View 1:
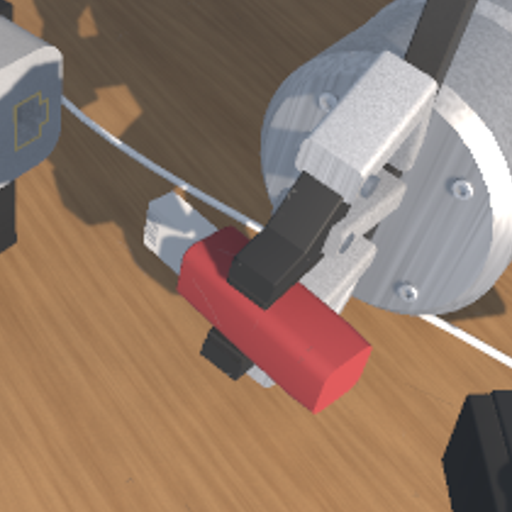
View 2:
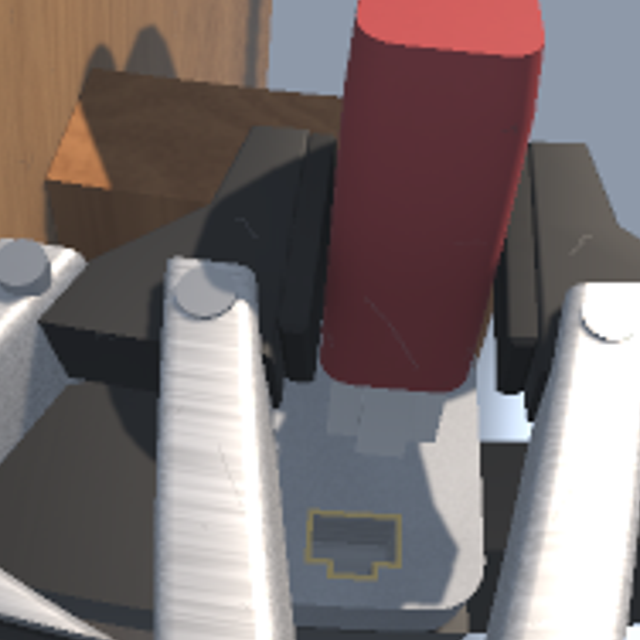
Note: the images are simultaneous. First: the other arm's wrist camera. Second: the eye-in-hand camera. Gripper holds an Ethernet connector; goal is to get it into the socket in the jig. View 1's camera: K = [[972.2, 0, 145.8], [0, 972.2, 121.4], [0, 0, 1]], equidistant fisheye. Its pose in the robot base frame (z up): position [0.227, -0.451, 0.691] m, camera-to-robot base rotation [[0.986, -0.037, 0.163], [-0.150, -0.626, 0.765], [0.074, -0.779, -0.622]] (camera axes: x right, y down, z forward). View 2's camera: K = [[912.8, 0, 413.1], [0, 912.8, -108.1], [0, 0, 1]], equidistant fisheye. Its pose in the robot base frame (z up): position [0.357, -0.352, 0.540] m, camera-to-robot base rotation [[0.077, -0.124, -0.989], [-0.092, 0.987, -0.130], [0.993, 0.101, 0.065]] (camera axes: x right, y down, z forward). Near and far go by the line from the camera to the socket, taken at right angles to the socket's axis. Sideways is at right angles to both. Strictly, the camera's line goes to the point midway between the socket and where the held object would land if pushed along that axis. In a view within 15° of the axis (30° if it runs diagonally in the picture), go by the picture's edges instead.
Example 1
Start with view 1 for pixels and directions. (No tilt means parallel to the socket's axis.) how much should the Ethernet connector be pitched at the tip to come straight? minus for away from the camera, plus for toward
+6°

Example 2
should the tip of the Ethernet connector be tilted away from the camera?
no

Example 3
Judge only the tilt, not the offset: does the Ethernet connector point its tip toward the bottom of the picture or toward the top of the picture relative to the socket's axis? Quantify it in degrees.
7 degrees up

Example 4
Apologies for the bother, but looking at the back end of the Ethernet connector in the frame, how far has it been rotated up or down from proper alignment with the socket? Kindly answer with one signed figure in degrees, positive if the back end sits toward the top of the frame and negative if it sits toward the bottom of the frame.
-7°

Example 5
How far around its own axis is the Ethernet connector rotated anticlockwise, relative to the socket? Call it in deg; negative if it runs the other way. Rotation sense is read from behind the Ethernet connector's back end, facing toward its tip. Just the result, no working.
-3

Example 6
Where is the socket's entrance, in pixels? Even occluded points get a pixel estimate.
(28, 121)

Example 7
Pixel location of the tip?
(157, 216)

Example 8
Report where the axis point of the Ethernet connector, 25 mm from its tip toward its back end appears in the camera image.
(237, 287)

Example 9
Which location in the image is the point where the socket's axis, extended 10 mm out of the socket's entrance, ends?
(57, 141)

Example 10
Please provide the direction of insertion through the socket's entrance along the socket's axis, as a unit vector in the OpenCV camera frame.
[-0.75, -0.46, 0.48]

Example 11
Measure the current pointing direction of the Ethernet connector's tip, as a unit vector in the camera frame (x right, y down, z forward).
[-0.63, -0.52, 0.57]

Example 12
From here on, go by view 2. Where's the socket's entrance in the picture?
(354, 538)

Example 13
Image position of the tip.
(381, 415)

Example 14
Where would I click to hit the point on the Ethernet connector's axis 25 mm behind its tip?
(407, 268)

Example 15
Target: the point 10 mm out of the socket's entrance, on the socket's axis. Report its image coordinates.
(359, 519)

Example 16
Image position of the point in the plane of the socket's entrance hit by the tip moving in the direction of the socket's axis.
(355, 526)

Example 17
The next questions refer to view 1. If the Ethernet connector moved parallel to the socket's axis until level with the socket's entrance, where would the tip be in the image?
(21, 124)
